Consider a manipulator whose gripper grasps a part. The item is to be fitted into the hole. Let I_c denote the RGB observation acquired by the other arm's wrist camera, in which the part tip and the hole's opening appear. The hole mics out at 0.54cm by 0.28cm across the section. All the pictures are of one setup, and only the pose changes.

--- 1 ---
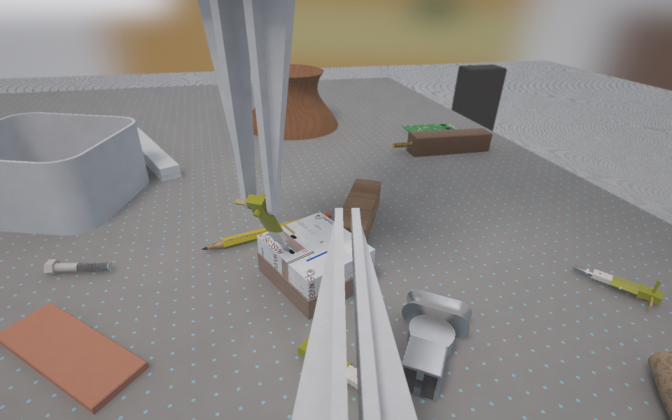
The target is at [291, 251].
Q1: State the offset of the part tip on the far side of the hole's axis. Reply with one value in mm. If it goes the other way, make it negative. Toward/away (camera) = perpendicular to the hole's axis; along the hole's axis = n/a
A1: -2

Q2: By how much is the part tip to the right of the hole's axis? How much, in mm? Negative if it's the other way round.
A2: -3

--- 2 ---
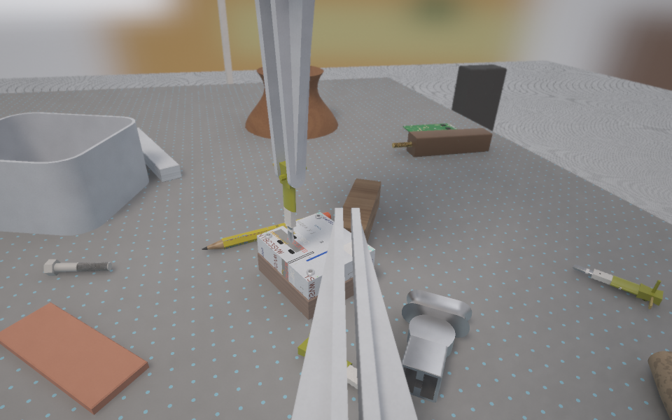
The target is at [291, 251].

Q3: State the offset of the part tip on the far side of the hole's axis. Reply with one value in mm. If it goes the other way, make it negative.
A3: 0

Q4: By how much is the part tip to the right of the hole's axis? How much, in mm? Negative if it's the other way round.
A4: 0

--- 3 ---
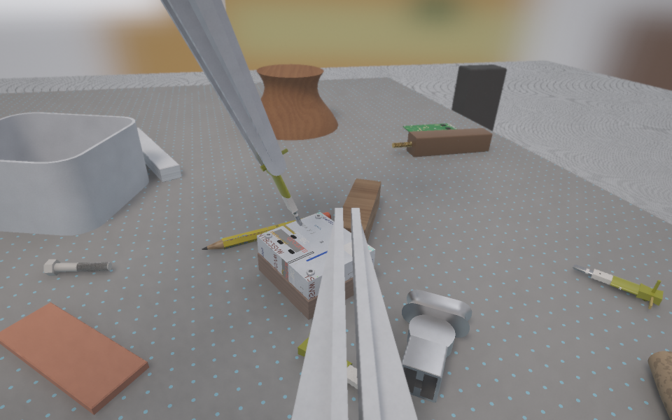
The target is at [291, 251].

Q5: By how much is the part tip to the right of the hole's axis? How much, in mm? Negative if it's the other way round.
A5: 6

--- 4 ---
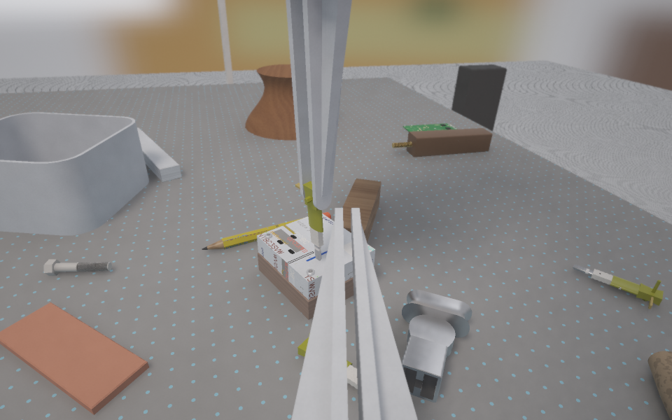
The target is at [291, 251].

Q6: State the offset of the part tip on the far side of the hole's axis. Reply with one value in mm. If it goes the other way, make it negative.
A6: -9

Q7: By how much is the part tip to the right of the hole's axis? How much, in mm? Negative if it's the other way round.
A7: 16

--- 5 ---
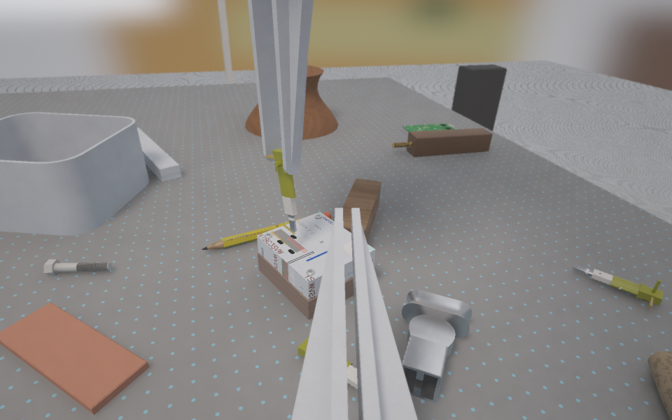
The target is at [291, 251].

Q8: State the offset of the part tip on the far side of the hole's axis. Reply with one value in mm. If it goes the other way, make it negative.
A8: 4

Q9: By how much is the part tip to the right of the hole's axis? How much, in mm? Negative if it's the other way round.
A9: 2

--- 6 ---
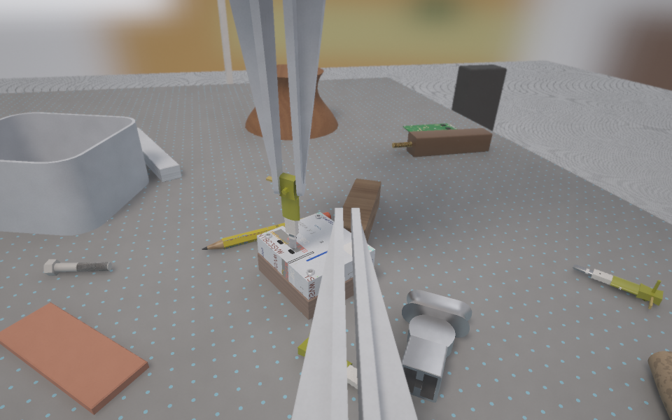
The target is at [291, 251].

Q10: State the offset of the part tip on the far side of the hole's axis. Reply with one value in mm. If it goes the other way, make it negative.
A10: 1

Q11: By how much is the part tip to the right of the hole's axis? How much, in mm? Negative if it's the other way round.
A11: 1

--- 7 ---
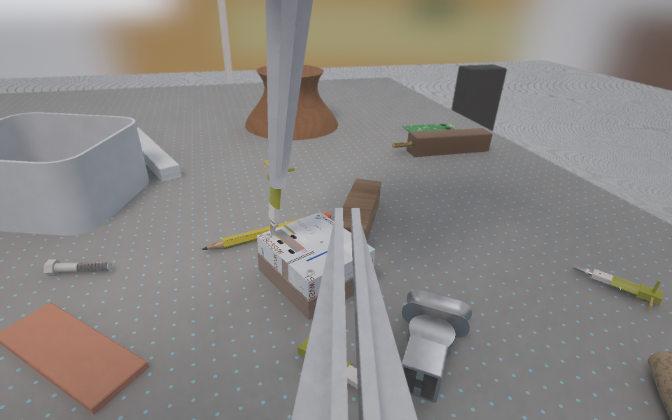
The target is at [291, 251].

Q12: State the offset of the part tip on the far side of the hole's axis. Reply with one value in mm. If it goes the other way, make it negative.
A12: 17

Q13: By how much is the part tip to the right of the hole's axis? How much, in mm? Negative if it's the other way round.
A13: -11

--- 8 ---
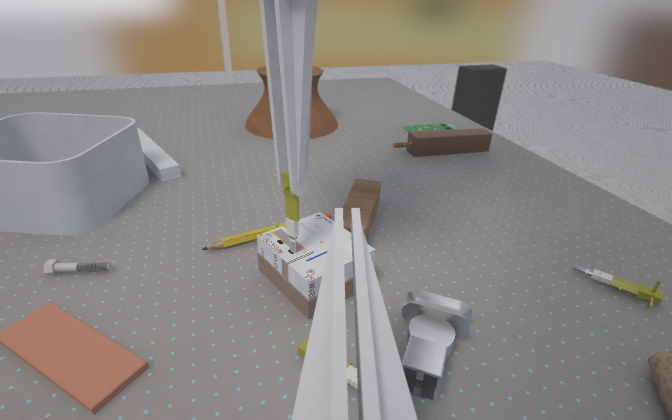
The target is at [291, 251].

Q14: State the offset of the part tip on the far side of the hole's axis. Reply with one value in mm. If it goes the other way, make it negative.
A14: -1

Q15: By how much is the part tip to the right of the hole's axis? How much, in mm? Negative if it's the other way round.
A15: 1
